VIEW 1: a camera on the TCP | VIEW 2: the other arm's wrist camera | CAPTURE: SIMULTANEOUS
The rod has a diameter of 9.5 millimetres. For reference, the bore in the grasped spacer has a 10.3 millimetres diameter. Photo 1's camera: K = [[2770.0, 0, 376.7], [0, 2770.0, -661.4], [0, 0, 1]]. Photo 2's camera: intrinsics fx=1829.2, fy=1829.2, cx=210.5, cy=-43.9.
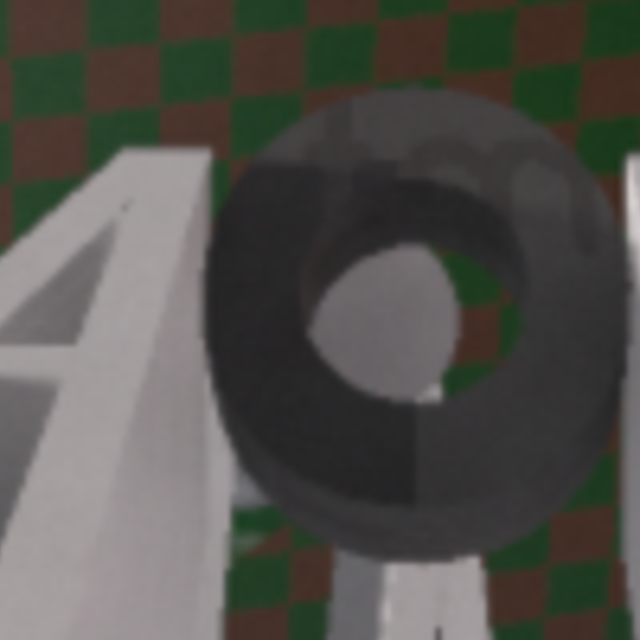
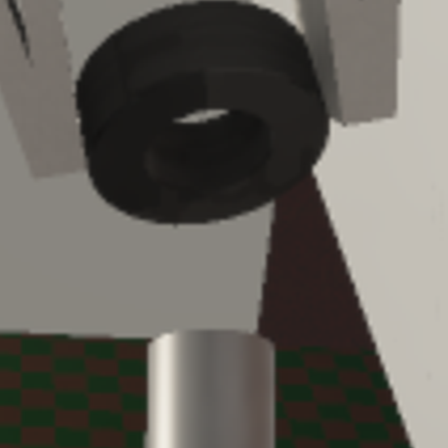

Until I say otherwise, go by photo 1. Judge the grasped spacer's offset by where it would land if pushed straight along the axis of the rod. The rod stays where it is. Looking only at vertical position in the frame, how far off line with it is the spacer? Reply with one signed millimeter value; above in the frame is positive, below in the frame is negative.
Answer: -3.7 mm
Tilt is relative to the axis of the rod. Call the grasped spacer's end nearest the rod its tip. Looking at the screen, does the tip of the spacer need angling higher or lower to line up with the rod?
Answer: Higher
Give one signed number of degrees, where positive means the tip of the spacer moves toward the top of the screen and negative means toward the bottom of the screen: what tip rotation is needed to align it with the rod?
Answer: 14
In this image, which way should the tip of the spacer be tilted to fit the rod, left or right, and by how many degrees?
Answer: Left, 11 degrees
